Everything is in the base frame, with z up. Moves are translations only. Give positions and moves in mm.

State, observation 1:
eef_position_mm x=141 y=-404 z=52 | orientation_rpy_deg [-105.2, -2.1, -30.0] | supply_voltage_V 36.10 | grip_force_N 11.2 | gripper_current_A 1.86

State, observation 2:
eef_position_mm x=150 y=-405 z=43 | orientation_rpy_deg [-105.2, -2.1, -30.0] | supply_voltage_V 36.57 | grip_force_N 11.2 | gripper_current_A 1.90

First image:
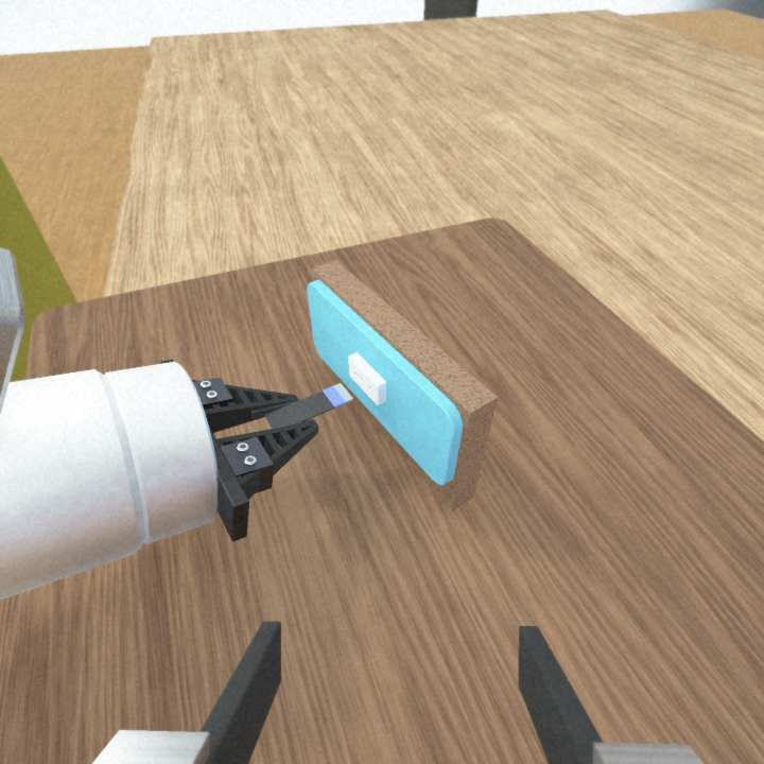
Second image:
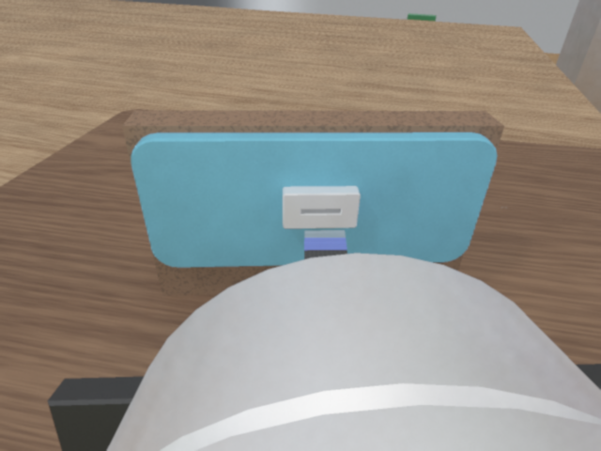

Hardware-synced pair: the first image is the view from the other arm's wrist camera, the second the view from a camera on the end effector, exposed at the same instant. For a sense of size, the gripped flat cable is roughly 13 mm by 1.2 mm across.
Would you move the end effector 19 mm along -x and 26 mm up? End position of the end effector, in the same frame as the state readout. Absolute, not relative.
x=131 y=-405 z=69

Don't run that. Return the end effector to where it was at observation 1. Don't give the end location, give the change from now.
x=-9 y=1 z=9
